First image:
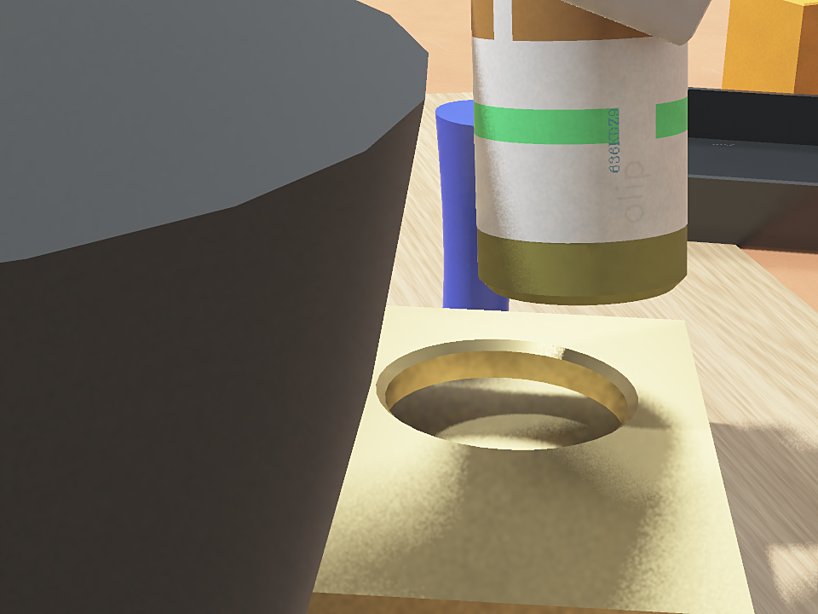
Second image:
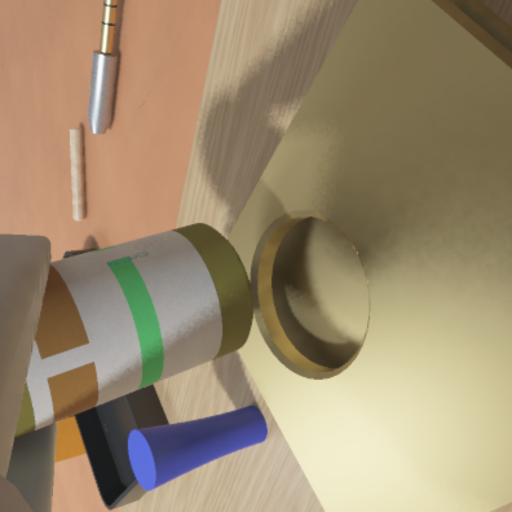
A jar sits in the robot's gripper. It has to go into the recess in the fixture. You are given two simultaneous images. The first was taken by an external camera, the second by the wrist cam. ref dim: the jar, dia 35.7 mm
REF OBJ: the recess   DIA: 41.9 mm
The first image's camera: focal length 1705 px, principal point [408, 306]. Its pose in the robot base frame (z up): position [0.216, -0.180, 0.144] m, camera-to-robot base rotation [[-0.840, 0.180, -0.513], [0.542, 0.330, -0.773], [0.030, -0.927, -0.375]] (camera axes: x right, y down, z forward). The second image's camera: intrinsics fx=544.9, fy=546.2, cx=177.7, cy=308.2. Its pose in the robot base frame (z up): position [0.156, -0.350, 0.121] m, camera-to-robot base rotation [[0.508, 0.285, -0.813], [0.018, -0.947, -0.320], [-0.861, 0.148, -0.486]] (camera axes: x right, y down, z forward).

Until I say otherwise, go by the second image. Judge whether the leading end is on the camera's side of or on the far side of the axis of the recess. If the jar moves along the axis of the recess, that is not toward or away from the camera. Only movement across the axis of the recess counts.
far side

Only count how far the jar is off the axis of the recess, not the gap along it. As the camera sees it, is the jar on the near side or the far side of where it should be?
the far side

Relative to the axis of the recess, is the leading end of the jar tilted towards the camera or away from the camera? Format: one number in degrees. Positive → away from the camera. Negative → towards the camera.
-5.0

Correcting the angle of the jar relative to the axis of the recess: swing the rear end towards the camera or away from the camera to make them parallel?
towards

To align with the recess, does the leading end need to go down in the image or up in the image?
down

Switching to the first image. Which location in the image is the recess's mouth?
[506, 390]

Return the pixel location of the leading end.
[582, 284]

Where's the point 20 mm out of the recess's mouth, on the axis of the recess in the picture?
[512, 282]

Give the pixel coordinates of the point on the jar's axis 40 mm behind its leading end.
[579, 49]

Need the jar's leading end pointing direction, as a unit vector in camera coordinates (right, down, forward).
[0.03, 0.97, 0.23]

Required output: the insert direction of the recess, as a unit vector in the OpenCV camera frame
[-0.03, 0.93, 0.37]

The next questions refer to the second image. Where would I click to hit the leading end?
[218, 286]

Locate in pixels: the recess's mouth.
[302, 296]

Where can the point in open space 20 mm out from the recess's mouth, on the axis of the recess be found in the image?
[241, 307]

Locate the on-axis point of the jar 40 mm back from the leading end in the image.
[79, 332]

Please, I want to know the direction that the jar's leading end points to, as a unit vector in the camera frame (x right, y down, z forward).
[0.87, -0.29, 0.40]

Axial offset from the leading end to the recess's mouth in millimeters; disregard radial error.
18 mm

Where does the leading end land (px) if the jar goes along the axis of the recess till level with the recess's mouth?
[269, 278]

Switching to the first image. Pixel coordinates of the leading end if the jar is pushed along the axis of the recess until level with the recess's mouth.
[575, 377]
